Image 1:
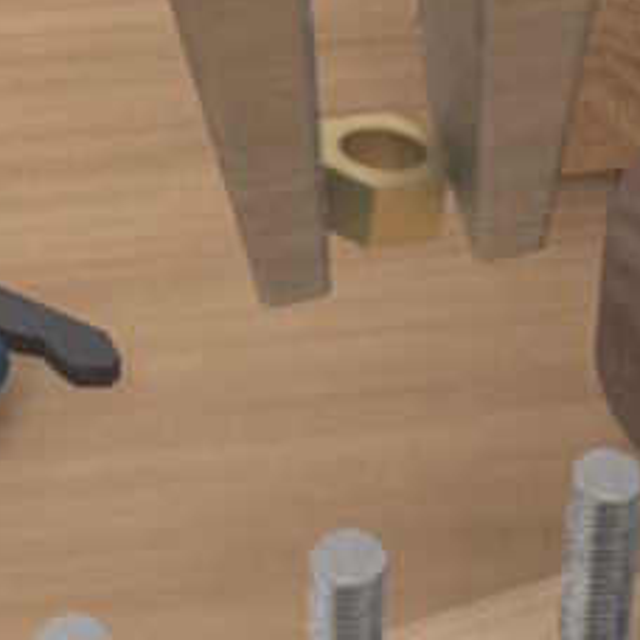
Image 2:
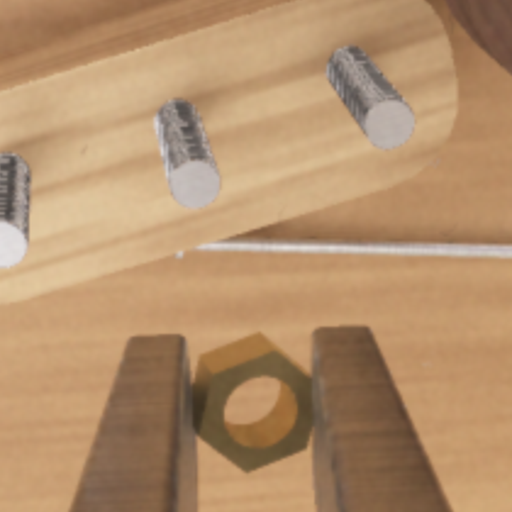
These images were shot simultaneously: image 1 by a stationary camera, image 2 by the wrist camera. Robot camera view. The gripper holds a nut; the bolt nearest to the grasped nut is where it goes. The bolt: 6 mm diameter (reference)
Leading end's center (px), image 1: (374, 212)
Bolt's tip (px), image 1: (348, 554)
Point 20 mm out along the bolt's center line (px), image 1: (355, 361)
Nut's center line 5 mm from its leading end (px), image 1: (382, 150)
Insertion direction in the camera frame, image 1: [-0.03, 0.83, 0.55]
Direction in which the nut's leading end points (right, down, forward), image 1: [-0.12, 0.92, 0.38]
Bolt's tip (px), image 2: (195, 185)
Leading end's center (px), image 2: (245, 390)
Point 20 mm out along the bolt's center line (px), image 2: (216, 261)
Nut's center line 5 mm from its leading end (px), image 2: (260, 412)
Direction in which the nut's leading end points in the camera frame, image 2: [-0.27, -0.35, 0.90]
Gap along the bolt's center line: 37.7 mm
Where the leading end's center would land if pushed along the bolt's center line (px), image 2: (198, 219)
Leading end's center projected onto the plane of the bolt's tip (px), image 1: (360, 593)
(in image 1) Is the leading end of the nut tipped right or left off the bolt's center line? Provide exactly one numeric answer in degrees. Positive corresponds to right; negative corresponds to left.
-5
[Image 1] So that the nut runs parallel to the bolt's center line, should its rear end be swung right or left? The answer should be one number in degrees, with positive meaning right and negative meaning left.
-5
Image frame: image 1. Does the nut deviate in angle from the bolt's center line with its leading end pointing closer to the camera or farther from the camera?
Closer
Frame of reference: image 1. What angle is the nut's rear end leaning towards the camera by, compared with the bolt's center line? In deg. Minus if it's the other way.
-11
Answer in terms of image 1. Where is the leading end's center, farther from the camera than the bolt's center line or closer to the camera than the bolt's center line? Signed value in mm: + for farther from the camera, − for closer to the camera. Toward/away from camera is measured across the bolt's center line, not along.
-4.0
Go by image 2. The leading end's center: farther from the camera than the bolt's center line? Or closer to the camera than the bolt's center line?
Farther
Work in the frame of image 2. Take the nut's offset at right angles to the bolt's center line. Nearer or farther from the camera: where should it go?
nearer
